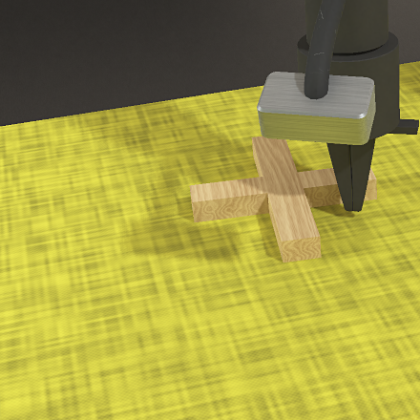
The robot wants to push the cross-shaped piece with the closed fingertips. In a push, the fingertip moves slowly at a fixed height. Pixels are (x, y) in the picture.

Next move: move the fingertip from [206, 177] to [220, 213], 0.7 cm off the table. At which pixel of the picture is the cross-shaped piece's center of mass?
[283, 192]

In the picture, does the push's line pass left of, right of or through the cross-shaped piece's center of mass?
Left of it

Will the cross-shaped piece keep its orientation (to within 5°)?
No.
